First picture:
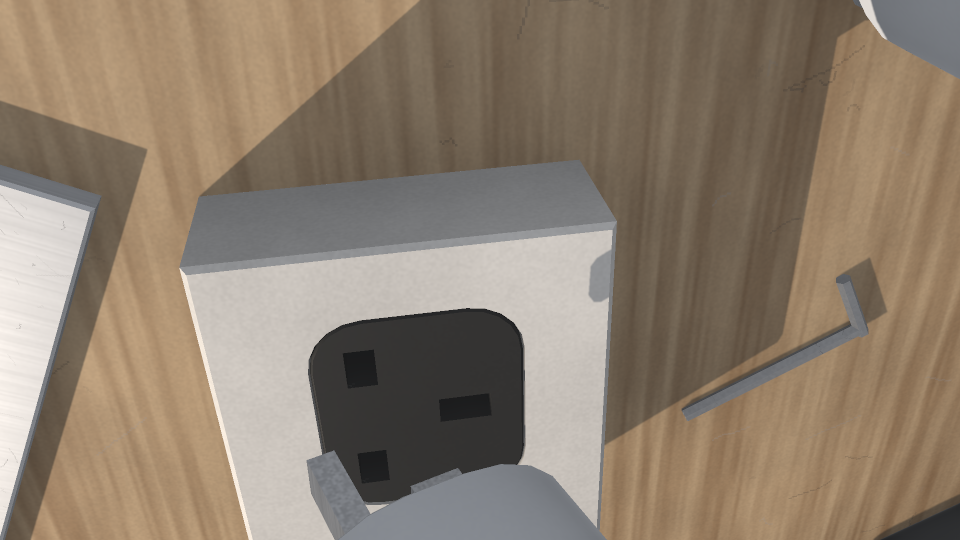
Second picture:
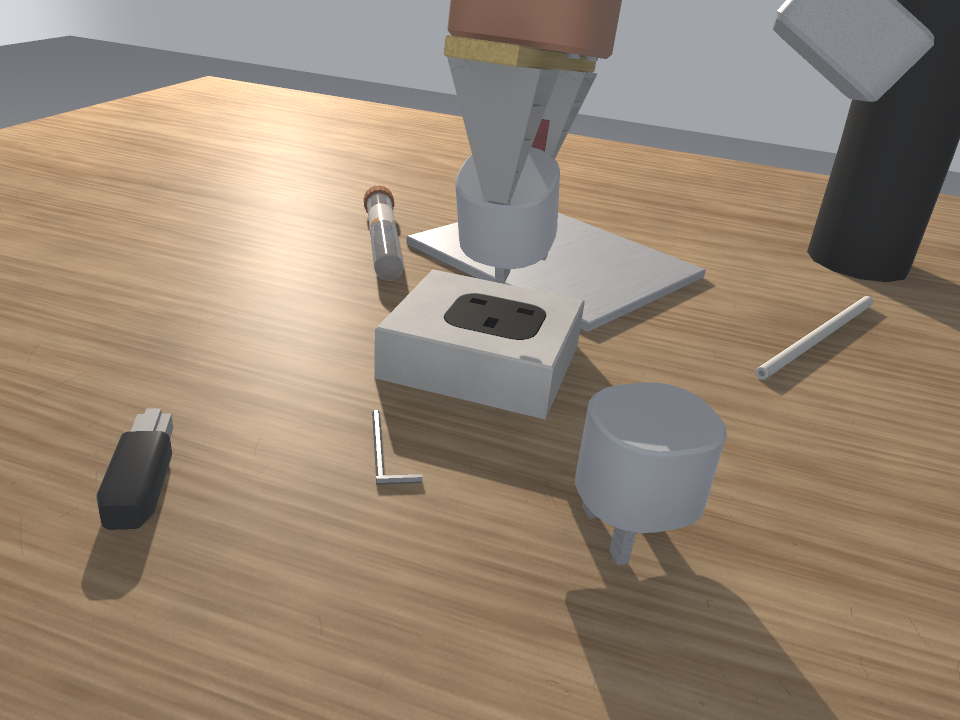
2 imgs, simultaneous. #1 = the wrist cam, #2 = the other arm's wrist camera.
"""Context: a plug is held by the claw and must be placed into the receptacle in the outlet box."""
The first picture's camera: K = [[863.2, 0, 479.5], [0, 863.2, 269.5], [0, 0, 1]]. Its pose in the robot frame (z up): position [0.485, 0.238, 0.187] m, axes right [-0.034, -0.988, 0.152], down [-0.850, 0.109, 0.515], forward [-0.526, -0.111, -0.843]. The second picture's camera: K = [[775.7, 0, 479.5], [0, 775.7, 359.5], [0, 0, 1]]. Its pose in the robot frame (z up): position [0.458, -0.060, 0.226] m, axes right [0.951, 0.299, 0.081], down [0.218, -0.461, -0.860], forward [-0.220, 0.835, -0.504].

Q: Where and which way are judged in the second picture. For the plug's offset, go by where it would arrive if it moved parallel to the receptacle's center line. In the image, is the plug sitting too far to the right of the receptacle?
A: Yes

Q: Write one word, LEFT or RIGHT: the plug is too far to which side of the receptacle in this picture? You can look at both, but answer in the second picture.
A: RIGHT

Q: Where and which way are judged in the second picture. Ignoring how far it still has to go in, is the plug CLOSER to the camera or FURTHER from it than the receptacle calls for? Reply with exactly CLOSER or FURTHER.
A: FURTHER

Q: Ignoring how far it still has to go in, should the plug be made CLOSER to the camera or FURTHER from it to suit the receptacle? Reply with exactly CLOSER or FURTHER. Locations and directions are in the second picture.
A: CLOSER

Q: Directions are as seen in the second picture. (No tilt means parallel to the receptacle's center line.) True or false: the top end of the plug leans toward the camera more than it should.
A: True

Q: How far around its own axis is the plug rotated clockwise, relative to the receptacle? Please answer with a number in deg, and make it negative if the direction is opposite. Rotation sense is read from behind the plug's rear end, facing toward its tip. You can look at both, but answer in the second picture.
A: 2

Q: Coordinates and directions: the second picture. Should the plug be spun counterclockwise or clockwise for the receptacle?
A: Counterclockwise

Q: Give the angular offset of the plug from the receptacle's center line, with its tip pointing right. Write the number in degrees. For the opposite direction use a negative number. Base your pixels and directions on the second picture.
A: 5

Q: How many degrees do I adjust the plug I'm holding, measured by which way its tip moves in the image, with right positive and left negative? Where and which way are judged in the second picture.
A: -5°

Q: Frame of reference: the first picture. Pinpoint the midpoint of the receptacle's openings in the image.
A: [422, 412]

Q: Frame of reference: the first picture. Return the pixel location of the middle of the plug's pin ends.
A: [388, 501]

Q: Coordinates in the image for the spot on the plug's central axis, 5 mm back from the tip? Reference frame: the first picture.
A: [402, 524]

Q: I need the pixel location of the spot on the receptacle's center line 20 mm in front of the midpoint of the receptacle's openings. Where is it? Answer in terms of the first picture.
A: [435, 498]

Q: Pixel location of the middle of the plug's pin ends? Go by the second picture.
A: [508, 266]

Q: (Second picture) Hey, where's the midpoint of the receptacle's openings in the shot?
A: [495, 315]

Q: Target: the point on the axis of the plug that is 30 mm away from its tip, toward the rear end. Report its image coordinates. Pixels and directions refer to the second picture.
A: [508, 210]

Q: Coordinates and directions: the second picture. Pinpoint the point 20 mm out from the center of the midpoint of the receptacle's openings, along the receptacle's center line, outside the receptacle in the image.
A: [500, 273]

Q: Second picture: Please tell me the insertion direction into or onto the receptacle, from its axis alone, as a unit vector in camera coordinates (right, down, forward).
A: [-0.08, 0.86, 0.50]

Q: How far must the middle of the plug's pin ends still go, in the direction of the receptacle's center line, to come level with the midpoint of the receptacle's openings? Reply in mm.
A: 20.9 mm

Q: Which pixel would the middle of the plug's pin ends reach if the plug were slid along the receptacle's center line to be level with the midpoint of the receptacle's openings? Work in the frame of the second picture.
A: [503, 309]

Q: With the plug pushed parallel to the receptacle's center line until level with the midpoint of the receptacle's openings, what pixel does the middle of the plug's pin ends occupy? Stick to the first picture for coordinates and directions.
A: [380, 411]
